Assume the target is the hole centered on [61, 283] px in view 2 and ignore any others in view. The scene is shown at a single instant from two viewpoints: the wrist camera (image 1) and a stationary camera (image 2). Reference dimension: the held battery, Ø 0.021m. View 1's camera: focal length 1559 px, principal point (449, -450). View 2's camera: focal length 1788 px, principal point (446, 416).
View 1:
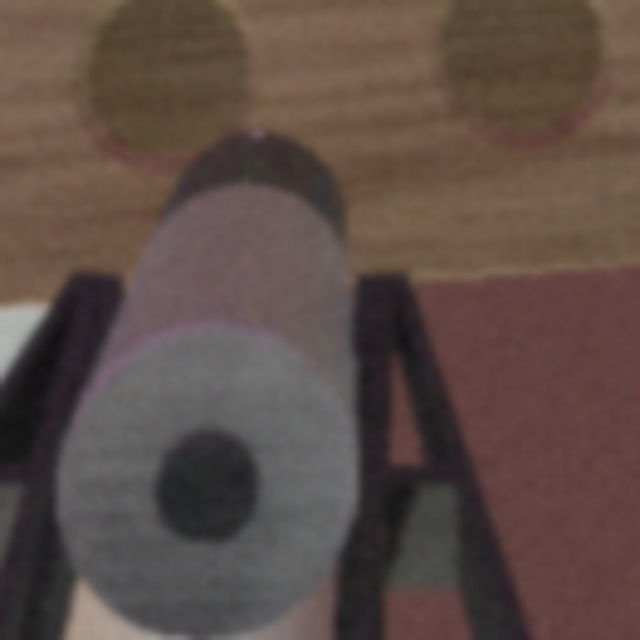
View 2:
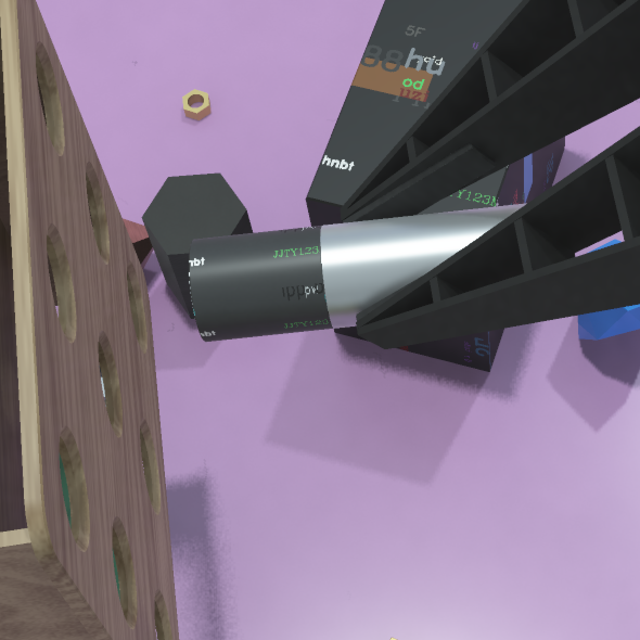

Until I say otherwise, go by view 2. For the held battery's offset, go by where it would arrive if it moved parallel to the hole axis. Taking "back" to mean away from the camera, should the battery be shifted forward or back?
back

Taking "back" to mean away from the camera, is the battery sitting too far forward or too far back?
too far forward

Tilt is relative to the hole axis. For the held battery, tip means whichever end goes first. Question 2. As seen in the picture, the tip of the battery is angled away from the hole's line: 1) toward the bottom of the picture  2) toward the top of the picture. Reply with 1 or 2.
2

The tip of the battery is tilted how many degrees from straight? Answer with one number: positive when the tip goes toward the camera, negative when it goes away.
-4°

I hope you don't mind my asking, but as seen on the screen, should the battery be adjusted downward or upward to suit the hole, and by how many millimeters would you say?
Upward, 6 mm
